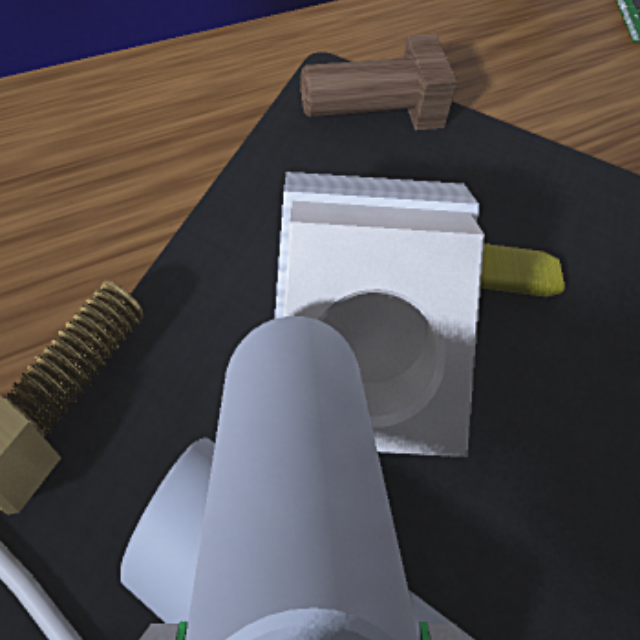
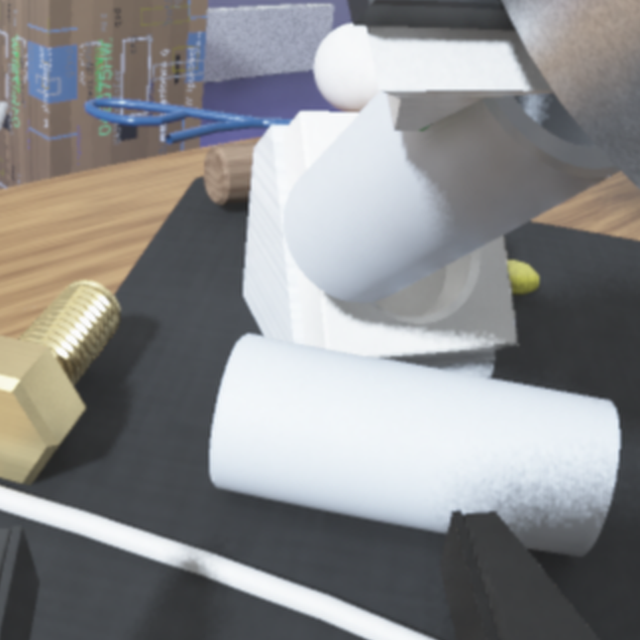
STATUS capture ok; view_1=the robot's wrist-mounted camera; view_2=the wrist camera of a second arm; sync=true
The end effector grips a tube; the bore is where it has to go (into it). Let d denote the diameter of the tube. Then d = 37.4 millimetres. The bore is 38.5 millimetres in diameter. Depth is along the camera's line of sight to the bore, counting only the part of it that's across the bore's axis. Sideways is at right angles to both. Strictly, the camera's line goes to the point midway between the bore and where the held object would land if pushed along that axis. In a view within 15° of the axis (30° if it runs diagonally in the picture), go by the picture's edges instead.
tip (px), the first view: [292, 385]
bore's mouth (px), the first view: [375, 358]
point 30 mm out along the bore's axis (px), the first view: [387, 428]
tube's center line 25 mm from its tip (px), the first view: [295, 446]
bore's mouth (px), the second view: [414, 247]
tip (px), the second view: [354, 229]
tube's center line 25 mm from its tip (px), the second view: [397, 195]
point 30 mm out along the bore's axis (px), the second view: [465, 222]
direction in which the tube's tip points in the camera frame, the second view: [-0.28, 0.19, 0.94]
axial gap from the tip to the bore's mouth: 18 mm
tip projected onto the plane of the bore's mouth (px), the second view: [330, 244]
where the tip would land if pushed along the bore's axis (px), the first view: [294, 347]
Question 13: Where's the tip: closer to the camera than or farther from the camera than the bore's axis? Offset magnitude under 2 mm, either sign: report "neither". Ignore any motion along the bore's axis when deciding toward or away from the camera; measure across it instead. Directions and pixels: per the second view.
closer
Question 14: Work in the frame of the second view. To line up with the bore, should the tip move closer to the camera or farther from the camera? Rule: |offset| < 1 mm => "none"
farther
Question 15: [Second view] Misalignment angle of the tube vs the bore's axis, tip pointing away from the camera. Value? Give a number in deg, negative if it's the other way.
-4
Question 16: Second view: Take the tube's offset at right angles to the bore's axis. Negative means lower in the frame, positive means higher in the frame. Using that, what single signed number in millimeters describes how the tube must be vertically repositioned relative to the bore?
-12 mm
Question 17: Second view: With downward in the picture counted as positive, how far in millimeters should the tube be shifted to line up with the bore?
+12 mm
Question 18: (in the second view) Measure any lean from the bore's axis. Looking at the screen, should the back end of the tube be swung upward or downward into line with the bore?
downward
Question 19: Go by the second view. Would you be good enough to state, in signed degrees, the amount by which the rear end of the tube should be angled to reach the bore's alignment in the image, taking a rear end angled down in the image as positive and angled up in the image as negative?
+2°
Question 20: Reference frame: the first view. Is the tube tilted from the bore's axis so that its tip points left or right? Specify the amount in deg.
3° left
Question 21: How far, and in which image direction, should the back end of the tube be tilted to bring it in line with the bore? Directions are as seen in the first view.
3° to the left
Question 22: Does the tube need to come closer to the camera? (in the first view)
No.
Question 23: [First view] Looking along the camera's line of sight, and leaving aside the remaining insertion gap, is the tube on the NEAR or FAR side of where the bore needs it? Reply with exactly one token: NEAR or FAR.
NEAR
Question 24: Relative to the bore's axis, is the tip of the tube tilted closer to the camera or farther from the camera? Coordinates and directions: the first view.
farther
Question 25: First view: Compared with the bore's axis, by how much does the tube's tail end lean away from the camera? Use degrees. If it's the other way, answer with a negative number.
-4
